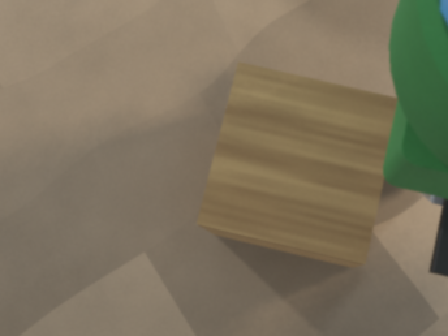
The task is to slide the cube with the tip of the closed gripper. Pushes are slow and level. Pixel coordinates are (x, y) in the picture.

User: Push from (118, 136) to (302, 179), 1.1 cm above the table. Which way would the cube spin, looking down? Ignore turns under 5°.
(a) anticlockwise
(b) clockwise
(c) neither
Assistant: c
